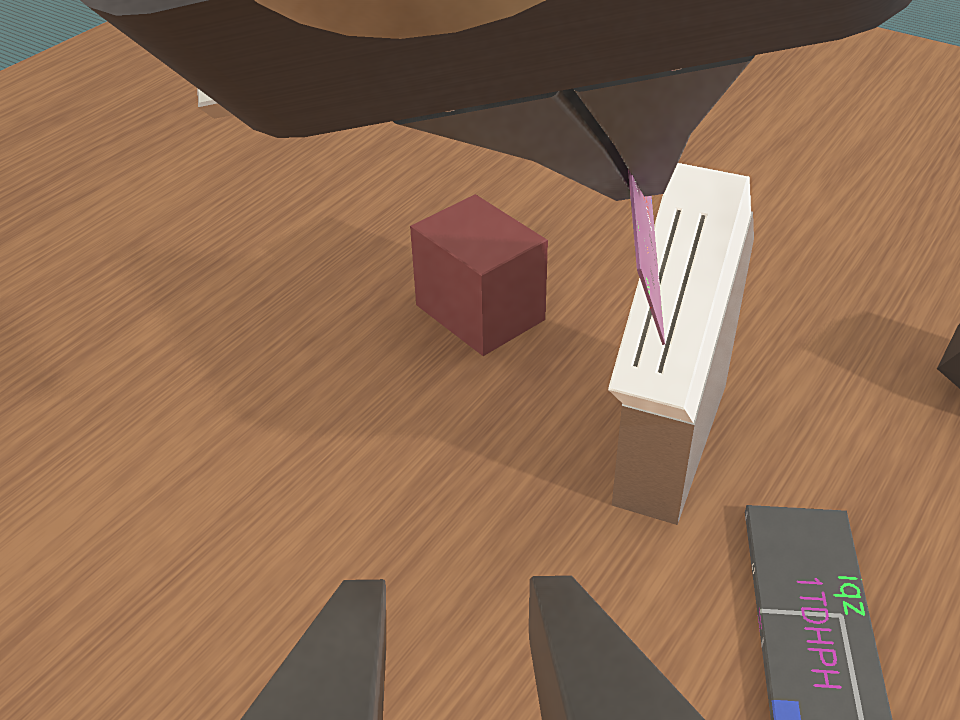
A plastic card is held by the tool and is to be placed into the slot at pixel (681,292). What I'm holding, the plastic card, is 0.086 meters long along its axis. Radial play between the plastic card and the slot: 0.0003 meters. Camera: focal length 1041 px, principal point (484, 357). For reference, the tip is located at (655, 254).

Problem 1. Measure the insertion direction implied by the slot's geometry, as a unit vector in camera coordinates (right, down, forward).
[0.26, 0.17, 0.95]

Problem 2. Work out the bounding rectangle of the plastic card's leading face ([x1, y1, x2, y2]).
[646, 171, 664, 340]

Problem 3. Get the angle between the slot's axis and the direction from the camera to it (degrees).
13.7 degrees

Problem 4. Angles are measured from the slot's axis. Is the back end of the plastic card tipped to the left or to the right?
right

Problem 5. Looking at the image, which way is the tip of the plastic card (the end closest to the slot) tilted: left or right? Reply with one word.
left

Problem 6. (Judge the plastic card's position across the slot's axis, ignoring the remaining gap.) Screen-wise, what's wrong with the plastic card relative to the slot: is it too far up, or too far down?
It's too far up on the screen.

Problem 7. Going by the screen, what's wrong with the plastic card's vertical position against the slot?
It's high

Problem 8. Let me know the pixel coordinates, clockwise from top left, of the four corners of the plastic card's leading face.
(646, 171), (649, 171), (664, 340), (661, 340)

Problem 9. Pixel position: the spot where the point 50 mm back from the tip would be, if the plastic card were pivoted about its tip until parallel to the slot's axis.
(634, 201)

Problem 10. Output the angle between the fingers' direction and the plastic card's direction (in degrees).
3.6 degrees

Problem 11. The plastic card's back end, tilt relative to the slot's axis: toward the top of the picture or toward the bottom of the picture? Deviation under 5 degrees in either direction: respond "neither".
neither

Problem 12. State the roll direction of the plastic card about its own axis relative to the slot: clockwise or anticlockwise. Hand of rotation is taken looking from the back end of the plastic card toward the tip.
Anticlockwise

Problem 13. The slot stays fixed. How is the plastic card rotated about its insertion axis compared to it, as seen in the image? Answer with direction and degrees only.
counterclockwise 20.4 degrees
